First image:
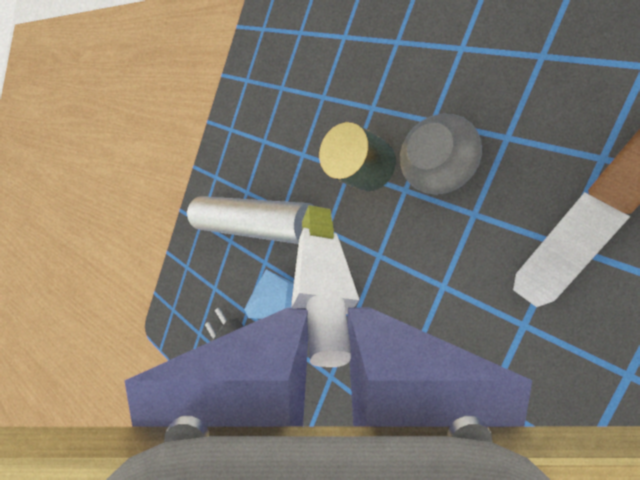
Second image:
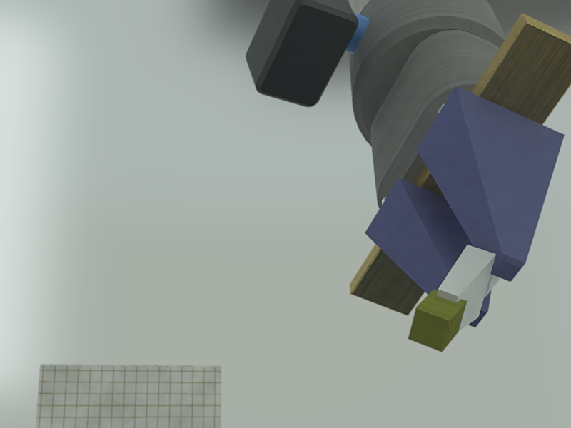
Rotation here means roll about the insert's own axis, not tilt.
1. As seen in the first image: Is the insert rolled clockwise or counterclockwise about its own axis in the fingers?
clockwise
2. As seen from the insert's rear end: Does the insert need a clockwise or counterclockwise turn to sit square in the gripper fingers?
counterclockwise
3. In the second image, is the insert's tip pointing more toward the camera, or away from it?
toward
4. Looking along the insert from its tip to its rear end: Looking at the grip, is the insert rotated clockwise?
no
